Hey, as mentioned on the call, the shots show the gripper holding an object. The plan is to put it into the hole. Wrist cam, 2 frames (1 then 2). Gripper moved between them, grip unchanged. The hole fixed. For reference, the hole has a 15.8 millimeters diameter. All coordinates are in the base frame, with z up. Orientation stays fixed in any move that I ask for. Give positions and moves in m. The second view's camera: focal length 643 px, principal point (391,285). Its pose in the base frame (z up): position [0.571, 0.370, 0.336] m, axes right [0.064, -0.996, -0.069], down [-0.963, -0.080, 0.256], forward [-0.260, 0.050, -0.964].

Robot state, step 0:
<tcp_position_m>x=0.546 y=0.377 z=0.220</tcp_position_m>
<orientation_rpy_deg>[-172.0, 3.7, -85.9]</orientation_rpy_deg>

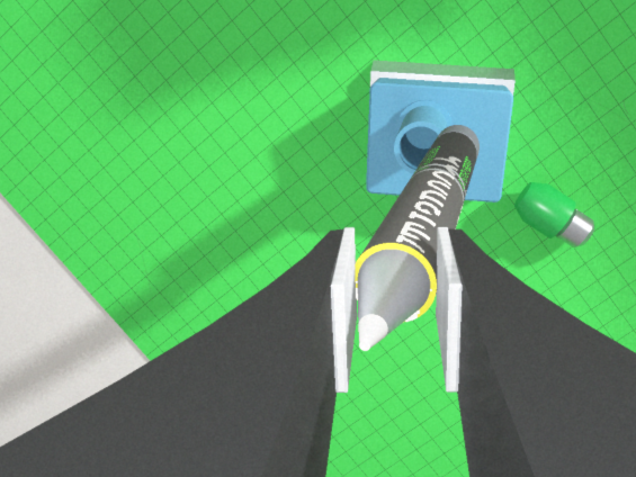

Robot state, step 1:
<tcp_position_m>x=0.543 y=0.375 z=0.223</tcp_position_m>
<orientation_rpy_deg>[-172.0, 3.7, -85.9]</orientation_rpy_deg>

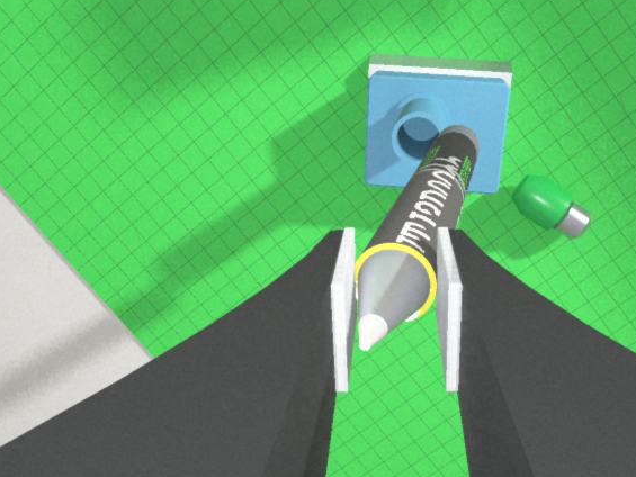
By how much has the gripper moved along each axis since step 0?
x=-0.003 y=-0.002 z=0.003
